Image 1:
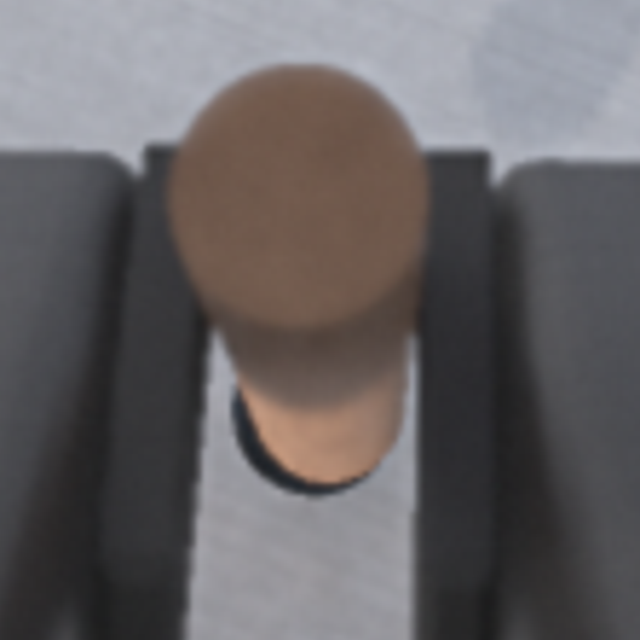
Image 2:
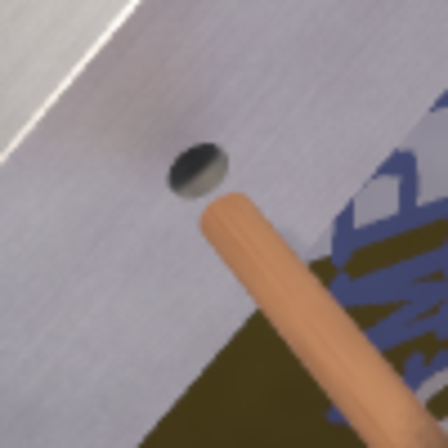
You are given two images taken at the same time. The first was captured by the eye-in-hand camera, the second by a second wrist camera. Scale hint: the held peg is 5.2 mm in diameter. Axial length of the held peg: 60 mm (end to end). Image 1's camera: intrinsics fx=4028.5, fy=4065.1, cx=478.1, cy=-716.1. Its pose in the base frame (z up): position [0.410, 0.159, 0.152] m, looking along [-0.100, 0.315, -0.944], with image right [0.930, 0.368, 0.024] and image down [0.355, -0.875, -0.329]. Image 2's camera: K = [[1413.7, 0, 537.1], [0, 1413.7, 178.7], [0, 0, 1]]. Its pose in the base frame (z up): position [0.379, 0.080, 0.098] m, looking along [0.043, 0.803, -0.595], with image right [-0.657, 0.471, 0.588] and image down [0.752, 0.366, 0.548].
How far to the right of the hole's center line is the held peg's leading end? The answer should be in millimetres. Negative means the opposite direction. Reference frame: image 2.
-0.6

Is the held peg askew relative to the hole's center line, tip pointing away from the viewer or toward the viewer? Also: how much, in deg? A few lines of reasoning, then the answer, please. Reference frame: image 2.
If it were straight, the held peg would be seen about 46° from end-on
It's seen about 46° from end-on
Its rear end leans 46 - 46 = 0°
Final answer: 0 deg
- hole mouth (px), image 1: [315, 408]
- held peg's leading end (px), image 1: [330, 402]
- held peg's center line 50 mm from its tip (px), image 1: [306, 246]
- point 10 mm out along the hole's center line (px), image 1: [310, 387]
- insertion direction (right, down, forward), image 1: [-0.02, 0.33, 0.94]
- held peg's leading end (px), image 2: [226, 217]
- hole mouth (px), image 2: [198, 171]
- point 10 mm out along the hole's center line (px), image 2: [250, 234]
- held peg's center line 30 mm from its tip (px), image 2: [409, 442]
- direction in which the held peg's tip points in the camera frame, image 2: [-0.59, -0.55, 0.59]
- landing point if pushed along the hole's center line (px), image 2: [194, 177]
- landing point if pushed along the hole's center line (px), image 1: [332, 415]
